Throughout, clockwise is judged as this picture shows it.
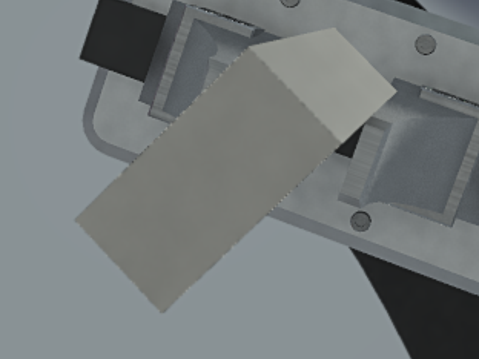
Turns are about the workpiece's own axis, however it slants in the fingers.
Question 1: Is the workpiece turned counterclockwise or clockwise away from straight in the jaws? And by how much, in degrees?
Clockwise, 26 degrees
